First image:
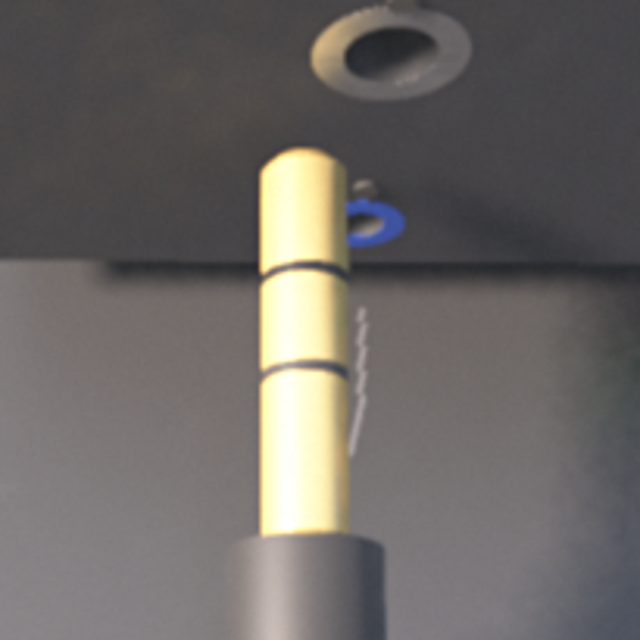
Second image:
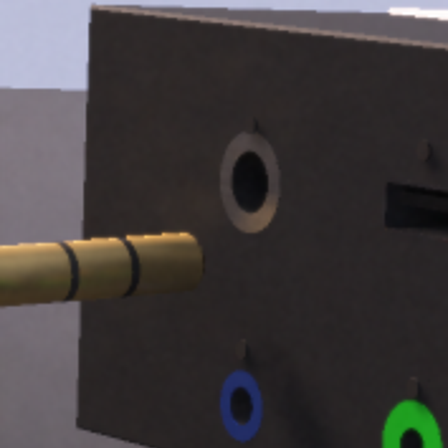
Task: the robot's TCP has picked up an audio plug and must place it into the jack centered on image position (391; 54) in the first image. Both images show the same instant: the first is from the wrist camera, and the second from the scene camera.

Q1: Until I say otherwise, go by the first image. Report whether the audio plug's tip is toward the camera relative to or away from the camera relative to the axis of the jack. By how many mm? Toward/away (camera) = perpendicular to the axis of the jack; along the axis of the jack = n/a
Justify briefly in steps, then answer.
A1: The first image: leading end at (304, 164), jack at (391, 54)
The second image: leading end at (193, 261), jack at (250, 182)
Let g be the gap along the axis, d the offset away from the first image's camera, and s the offset to the right in the first image
s ≈ -6.3 mm
In the first image it looks 7.2 mm out along the axis: 0.84 g + 0.55 d + 0.02 s = 7.2
In the second image it looks 8.6 mm across the axis (down is positive): 1.0 d + 0.02 s = 8.6
Solving: g = 3.0 mm, d = 8.7 mm
=> Away, 8.7 mm
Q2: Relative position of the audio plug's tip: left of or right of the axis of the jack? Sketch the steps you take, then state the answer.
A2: Leading end at (304, 164), jack at (391, 54)
Gap along the axis ≈ 3.1 mm
Pushed straight in, it lands at (304, 126)
Its miss has a component of 87.5 px left
Scale that way ≈ 13.81 px/mm
Offset = 87.5 / 13.81 = 6.3 mm
=> Left
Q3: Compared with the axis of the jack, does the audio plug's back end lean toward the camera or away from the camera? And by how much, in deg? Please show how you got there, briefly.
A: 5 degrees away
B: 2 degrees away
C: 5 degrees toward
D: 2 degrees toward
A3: Leading end at (304, 164)
30 mm back along its center line: (305, 551)
If it were straight, that would be at (305, 547)
The difference has a component of 4.3 px away from the camera
At about 3.89 px/mm, that's 4.3 / 3.89 = 1.1 mm
Its back end leans asin(1.1 / 30) = 2° that way, so its leading end points toward the camera
=> B
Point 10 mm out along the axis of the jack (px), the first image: (393, 186)
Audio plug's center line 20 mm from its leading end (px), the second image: (34, 274)
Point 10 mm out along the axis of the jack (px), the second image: (172, 183)
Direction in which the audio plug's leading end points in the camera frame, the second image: [0.71, -0.09, 0.70]
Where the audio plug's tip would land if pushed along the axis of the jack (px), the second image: (217, 260)
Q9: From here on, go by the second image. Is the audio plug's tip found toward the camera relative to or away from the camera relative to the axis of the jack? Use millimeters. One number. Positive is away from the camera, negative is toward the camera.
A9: 6.6
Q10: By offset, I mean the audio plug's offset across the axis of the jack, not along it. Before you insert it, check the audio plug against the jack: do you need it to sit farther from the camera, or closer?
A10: Closer
